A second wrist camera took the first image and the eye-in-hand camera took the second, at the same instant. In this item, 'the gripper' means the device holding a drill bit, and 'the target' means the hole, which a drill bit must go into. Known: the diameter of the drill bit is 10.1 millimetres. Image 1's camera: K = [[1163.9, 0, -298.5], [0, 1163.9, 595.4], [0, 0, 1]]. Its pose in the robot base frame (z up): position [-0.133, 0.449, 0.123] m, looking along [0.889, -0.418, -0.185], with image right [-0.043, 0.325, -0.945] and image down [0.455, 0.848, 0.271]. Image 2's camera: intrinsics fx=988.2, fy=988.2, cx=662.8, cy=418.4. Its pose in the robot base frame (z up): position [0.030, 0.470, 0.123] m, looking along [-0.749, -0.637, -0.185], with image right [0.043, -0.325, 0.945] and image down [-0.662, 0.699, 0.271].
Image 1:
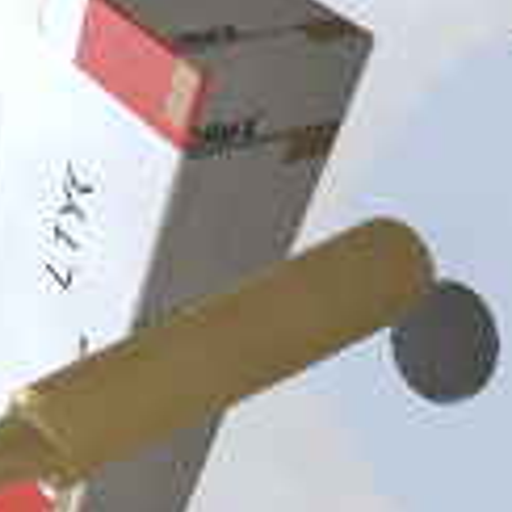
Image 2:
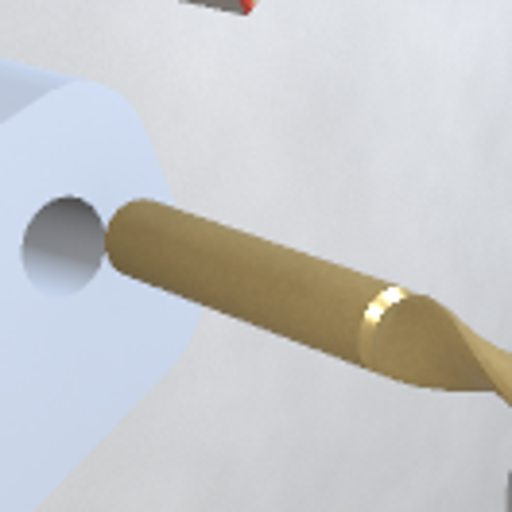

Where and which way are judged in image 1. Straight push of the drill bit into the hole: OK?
Not yet. Tilt the drill bit's tail end 10.2° up in the image, pivoting on its leading end. Move the drill bit 8.4 mm down in the image and 1.0 mm towards the camera. Then slide it straight in.
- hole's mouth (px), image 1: (442, 342)
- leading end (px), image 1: (395, 264)
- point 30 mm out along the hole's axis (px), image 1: (170, 418)
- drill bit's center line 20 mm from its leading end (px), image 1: (227, 347)
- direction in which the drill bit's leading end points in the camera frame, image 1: [0.88, -0.44, 0.17]
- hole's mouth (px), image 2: (65, 247)
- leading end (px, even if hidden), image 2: (135, 236)
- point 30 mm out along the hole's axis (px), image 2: (286, 310)
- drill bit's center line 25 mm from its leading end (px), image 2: (284, 291)
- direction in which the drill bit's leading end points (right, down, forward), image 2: [-0.88, -0.32, 0.34]
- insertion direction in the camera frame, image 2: [-0.94, -0.27, 0.18]
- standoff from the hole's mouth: 2.3 mm
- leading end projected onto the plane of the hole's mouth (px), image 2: (119, 232)
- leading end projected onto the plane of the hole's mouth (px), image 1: (415, 259)
